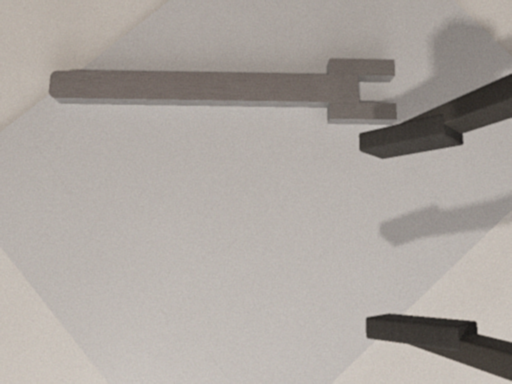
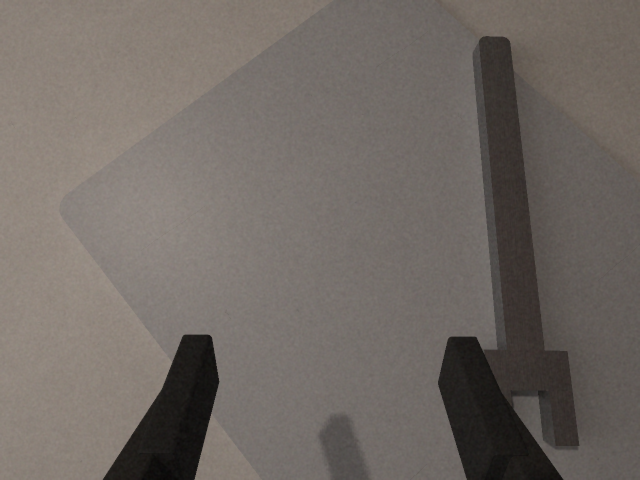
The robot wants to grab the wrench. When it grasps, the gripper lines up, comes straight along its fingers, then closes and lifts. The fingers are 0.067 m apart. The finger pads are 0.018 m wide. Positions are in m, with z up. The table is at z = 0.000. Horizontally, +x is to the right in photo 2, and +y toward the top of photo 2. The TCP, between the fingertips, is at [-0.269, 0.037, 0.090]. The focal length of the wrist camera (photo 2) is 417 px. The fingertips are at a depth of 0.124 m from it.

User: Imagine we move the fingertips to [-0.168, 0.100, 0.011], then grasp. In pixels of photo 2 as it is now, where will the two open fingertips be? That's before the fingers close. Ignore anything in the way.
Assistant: [453, 227] and [581, 229]

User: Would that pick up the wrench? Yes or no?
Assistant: Yes

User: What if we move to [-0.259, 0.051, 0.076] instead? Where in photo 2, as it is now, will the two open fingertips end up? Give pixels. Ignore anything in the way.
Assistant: [257, 316] and [455, 318]

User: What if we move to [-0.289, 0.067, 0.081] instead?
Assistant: [166, 264] and [366, 266]

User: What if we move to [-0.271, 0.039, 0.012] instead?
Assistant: [250, 349] and [389, 350]

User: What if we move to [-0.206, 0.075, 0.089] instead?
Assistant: [419, 235] and [626, 237]

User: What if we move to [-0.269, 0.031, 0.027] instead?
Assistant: [248, 370] and [400, 371]

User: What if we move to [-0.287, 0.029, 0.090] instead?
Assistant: [151, 390] and [382, 391]

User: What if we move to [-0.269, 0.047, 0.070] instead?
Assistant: [231, 329] and [423, 330]

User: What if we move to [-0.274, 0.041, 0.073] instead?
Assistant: [214, 344] and [411, 346]
